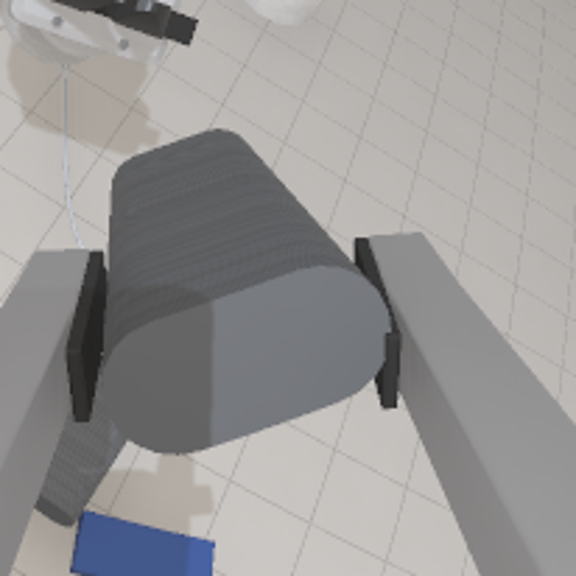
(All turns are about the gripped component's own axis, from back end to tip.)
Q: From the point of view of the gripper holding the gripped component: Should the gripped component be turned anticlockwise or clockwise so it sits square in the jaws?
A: clockwise

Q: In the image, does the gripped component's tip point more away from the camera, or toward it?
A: away
